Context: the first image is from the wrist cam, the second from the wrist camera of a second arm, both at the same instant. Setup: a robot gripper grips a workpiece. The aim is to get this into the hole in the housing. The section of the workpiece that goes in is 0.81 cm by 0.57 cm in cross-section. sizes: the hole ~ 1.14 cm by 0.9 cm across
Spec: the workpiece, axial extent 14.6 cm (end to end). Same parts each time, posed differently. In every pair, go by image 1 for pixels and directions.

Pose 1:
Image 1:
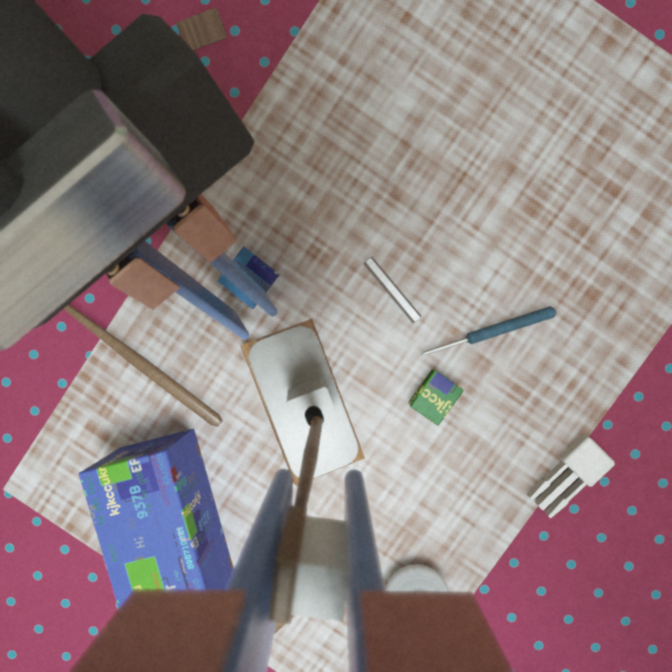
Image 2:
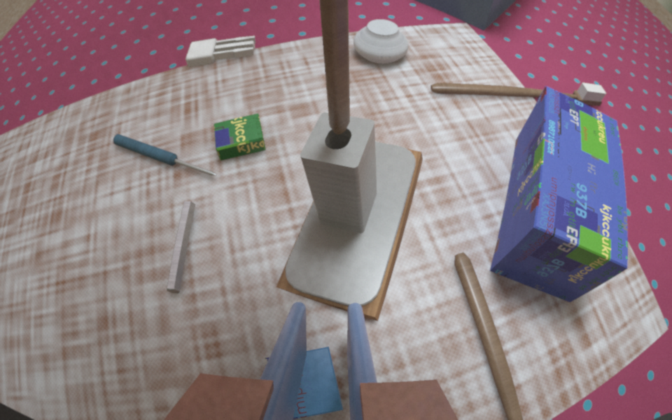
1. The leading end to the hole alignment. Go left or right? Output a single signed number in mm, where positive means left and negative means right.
+1.3
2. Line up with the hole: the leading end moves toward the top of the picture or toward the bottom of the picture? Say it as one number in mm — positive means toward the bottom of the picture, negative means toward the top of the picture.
-2.7
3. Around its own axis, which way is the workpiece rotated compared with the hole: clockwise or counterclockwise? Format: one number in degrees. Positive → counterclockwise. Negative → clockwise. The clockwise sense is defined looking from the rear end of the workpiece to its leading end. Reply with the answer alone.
-28
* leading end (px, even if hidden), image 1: [317, 423]

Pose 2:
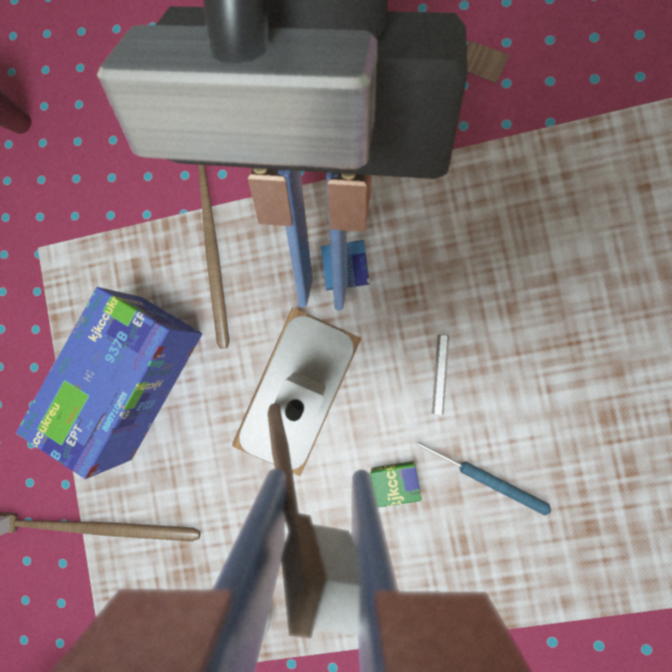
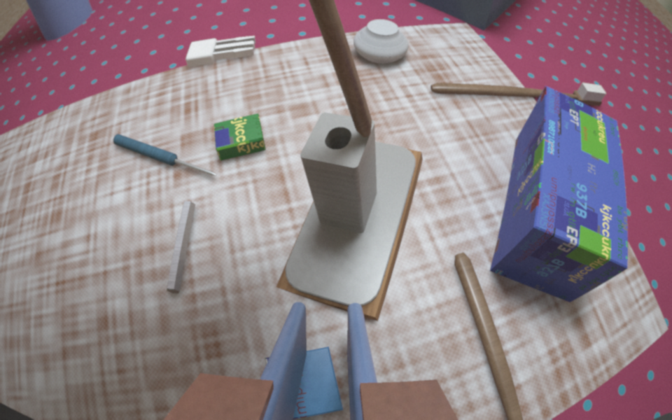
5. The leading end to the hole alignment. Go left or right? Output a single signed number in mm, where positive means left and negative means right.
-10.2
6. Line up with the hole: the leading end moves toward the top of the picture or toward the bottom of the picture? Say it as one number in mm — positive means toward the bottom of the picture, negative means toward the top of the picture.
+0.9
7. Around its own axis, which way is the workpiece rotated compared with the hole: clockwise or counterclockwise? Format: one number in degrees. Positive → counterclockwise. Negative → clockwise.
+9
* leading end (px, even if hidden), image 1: [273, 409]

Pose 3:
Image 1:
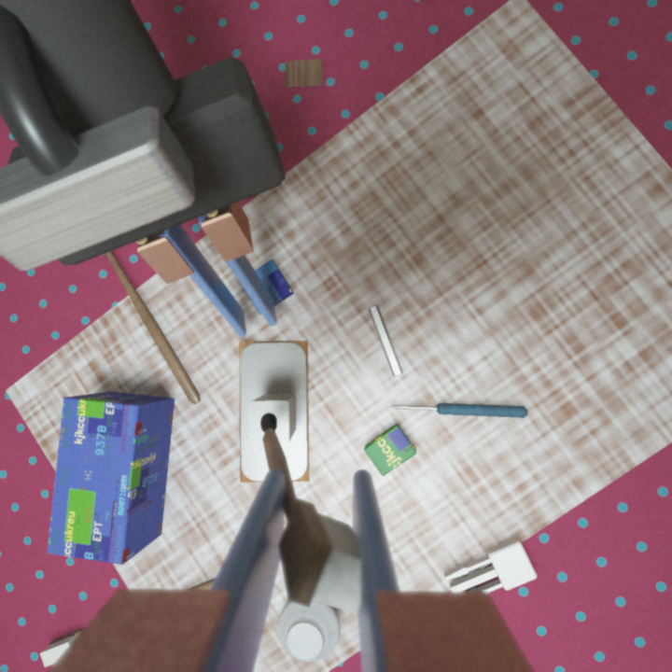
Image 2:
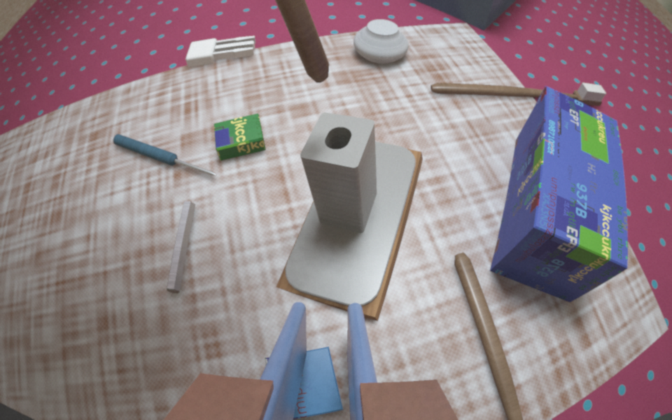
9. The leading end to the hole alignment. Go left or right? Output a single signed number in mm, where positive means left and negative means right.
+3.6
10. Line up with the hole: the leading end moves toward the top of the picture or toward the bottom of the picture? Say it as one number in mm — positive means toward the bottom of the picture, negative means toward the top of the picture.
-2.2
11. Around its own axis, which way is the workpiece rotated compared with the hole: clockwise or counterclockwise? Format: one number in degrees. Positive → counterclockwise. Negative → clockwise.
-24
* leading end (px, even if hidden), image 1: [268, 435]
